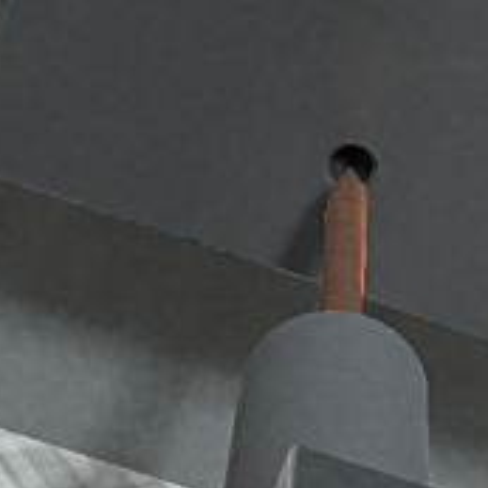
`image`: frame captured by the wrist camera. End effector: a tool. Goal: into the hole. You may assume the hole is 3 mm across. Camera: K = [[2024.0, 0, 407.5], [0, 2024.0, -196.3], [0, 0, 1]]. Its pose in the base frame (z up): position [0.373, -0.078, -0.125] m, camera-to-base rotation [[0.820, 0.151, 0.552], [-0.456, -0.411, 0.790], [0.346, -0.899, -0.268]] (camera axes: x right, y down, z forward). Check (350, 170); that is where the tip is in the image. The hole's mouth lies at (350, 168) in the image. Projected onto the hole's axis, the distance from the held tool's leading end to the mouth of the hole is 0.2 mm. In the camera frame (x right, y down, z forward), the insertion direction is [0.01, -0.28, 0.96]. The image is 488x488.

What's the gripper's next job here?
It's lined up and straight, so slide it straight in.
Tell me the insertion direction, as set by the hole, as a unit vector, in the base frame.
[0.49, 0.87, 0.00]
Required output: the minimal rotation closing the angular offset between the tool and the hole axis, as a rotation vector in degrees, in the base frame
[0, 0, 0]
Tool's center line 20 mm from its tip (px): (338, 332)
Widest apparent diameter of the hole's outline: 45 px
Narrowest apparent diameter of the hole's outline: 40 px
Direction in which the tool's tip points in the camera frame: [0.01, -0.28, 0.96]
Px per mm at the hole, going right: 15.2
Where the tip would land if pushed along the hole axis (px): (350, 169)
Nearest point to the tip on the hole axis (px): (350, 169)
